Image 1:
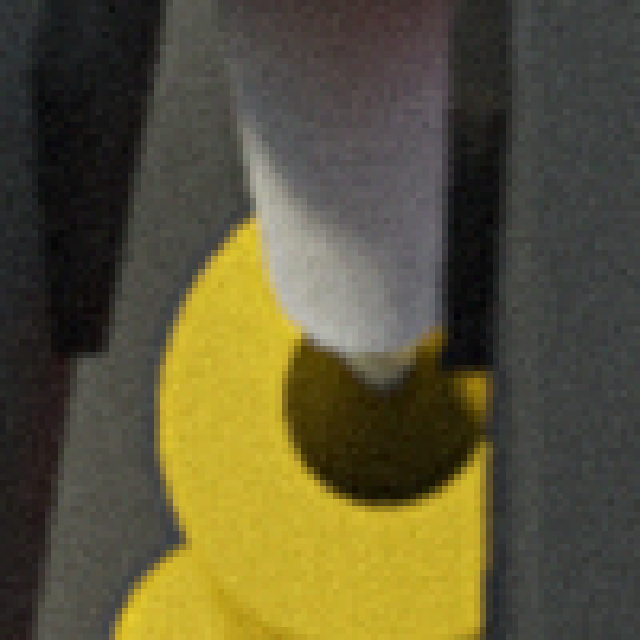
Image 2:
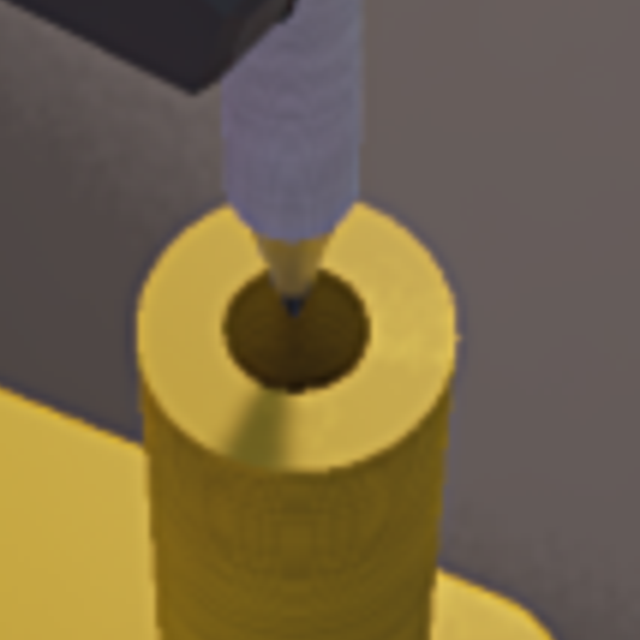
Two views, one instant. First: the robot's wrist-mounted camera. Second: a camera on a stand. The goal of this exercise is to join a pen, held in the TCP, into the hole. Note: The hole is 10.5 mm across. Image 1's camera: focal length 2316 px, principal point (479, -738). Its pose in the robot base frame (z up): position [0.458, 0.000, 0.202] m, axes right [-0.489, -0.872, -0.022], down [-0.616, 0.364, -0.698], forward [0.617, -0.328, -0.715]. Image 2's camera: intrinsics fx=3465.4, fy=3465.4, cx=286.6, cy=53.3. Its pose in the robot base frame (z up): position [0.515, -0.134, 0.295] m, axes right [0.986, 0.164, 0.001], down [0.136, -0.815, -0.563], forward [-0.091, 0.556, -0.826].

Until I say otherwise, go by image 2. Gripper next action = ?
It's lined up and straight, so slide it straight in.

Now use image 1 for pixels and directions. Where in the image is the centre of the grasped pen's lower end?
(385, 384)

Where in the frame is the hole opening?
(388, 392)

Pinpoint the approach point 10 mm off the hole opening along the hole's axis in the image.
(377, 317)

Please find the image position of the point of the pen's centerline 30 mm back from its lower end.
(355, 117)

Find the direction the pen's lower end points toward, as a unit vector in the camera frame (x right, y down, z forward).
[0.01, 0.70, 0.72]

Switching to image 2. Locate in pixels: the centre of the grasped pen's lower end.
(293, 311)

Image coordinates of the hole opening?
(296, 328)

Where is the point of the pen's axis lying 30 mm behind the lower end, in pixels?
(291, 76)

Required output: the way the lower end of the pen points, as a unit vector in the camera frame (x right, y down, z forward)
[0.01, 0.56, 0.83]

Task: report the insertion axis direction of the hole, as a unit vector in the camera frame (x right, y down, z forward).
[0.00, 0.56, 0.83]

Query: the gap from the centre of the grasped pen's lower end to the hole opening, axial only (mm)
2.1 mm

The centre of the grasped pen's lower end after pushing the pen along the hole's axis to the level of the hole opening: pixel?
(293, 325)

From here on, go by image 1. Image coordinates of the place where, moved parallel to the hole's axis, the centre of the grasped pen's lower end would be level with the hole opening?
(388, 399)
